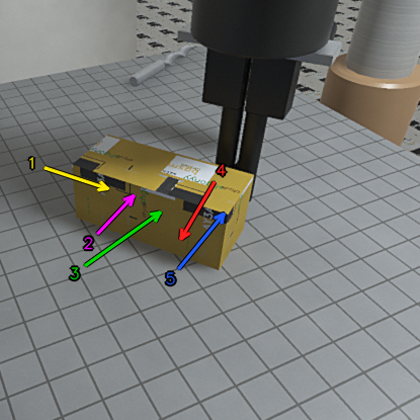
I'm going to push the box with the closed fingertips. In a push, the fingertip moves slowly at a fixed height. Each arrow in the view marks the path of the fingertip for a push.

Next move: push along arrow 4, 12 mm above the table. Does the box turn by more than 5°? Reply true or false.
true
